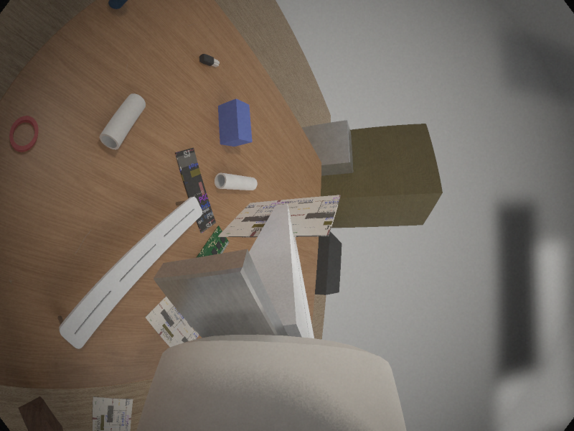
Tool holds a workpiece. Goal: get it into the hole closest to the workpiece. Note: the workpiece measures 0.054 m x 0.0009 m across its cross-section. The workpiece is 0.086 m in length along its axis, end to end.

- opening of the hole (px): (180, 221)
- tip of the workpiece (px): (235, 218)
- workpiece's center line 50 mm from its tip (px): (288, 215)
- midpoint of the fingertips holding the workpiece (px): (284, 212)
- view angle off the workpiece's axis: 52°
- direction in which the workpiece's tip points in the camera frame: [-0.91, 0.05, 0.42]
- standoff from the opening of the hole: 82.6 mm
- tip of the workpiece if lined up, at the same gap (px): (237, 219)
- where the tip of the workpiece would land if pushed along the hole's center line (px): (177, 220)
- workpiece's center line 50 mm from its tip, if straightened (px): (288, 216)
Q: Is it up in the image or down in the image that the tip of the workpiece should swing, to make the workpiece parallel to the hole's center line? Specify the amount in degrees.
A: up, 1°
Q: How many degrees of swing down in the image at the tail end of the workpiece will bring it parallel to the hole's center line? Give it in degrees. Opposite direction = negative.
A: 1
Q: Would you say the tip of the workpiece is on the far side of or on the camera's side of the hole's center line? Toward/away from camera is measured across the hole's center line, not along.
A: camera's side
